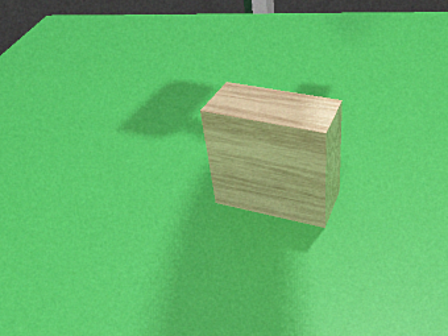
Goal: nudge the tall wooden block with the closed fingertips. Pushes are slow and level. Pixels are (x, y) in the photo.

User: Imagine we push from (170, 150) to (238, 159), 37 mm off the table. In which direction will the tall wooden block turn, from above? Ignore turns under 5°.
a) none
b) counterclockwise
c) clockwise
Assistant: b
